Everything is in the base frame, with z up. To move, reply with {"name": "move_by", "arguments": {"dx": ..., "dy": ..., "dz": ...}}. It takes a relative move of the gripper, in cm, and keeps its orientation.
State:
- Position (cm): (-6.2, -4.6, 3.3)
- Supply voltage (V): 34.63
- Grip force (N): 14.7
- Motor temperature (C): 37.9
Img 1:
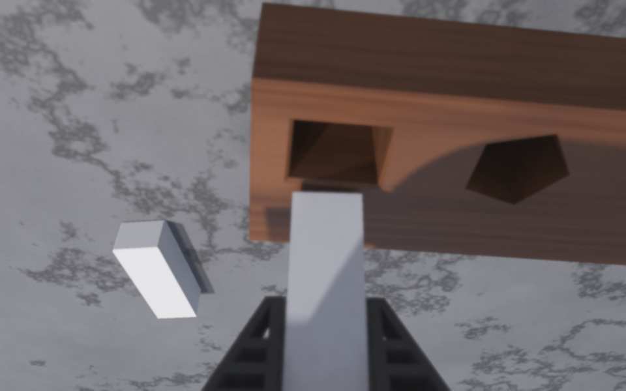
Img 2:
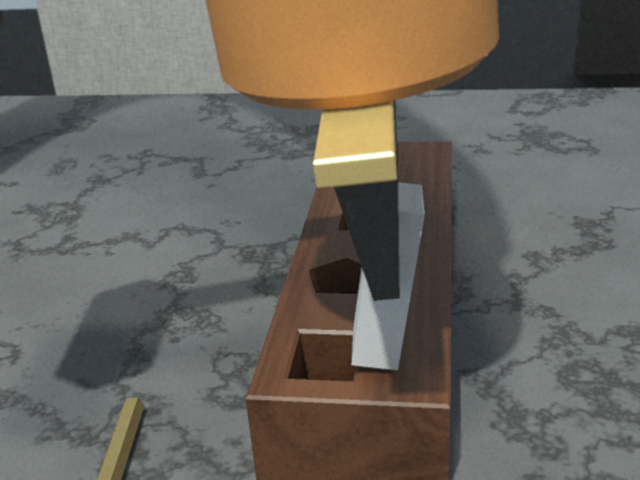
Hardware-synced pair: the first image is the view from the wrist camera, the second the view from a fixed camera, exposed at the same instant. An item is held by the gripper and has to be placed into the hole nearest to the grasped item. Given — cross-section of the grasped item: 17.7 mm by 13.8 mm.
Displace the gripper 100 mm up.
{"name": "move_by", "arguments": {"dx": 0.0, "dy": 0.0, "dz": 10.0}}

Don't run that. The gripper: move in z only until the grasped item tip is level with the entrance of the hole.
{"name": "move_by", "arguments": {"dx": 0.0, "dy": 0.0, "dz": -0.3}}
